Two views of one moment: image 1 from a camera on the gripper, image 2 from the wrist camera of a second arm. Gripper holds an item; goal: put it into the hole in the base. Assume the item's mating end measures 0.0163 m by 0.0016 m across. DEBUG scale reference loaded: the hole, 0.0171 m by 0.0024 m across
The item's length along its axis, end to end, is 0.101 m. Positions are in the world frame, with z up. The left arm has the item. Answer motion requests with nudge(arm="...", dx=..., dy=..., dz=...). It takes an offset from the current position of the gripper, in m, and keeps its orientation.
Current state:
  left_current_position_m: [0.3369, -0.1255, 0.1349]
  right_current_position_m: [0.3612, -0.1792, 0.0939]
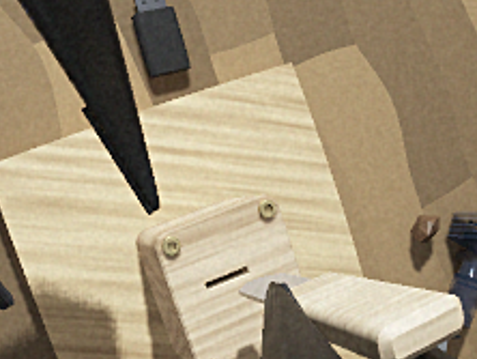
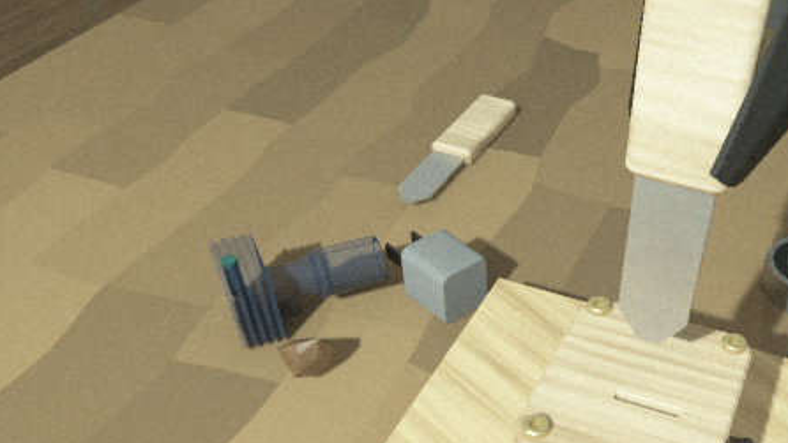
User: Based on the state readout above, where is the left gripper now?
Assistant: [0.3369, -0.1255, 0.1349]

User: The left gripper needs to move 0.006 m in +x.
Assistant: nudge(arm="left", dx=0.0060, dy=0.0000, dz=0.0000)
